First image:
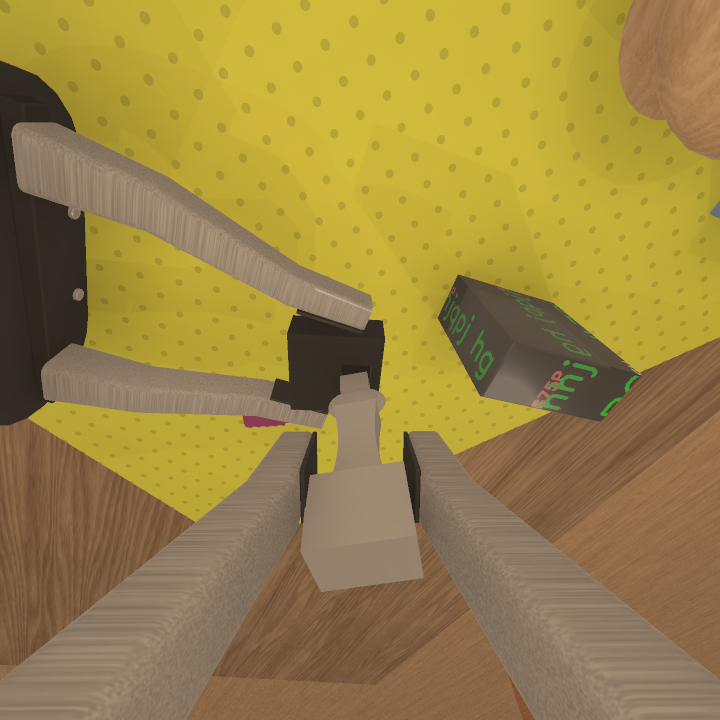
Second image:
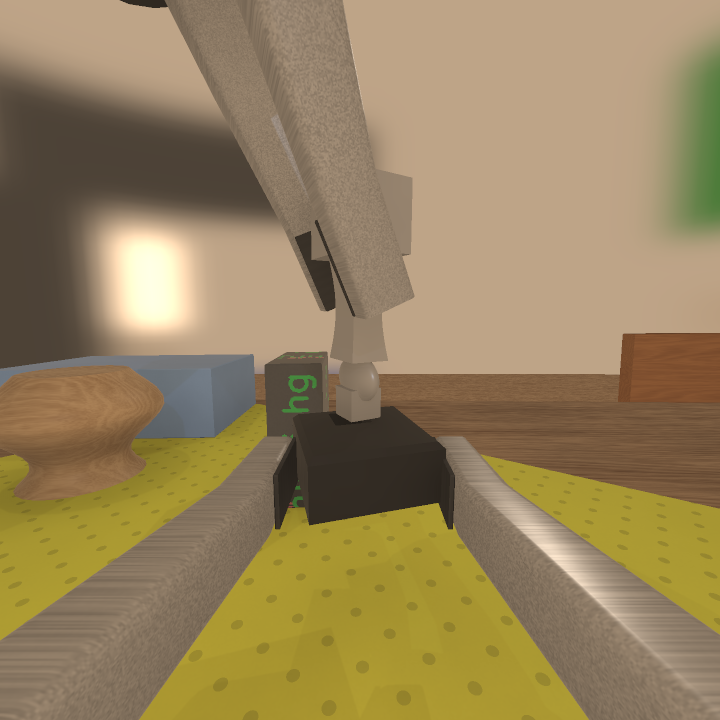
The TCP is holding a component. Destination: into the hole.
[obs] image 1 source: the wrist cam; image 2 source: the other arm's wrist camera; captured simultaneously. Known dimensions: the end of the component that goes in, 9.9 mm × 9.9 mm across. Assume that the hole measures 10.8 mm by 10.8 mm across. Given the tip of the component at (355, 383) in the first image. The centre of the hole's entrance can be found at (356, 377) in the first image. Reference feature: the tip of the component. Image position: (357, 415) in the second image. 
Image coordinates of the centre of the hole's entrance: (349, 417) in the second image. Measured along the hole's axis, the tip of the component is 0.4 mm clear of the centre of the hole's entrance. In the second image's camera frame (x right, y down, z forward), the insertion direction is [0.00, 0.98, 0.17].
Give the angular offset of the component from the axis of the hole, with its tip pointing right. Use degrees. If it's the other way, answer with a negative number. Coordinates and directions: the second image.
-0.2

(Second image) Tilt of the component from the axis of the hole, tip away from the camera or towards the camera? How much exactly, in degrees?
Towards, 2.1 deg

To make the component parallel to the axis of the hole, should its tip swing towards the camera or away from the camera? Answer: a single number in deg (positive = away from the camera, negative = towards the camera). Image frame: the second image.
2.1

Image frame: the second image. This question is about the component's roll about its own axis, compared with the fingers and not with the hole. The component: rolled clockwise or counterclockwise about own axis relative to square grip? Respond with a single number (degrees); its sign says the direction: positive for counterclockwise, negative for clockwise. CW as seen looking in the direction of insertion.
10.0

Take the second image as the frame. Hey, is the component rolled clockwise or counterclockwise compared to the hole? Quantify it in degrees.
Counterclockwise, 13.9 deg

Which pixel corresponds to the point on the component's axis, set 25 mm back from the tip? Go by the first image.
(358, 432)

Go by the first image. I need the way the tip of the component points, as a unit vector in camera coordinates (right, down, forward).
[-0.05, -0.56, 0.83]

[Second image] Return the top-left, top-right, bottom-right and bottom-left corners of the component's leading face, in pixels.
(336, 414), (363, 409), (379, 417), (351, 422)

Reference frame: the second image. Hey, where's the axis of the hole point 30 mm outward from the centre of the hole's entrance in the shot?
(349, 317)

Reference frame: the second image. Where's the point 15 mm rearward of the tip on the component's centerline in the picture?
(358, 366)

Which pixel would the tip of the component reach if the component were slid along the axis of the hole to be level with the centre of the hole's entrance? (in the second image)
(357, 417)

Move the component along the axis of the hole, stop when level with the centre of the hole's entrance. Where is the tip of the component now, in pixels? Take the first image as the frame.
(355, 383)

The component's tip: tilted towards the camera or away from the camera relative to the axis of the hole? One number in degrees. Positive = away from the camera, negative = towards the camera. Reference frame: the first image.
-0.8

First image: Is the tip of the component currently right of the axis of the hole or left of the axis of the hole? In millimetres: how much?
0 mm

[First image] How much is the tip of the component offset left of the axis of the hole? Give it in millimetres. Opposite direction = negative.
0
